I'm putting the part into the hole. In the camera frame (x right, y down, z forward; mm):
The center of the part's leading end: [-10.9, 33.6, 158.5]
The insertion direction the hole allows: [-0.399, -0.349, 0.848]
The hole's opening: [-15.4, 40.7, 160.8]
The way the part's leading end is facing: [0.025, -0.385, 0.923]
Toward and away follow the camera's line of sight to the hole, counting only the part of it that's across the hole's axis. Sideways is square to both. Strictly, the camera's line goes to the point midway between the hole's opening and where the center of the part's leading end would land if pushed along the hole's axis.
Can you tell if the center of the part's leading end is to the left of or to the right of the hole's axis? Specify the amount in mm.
7.0 mm right

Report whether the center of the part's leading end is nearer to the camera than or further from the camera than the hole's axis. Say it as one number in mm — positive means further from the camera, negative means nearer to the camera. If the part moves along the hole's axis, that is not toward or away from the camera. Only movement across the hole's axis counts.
-5.0

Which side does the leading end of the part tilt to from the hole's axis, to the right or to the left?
right
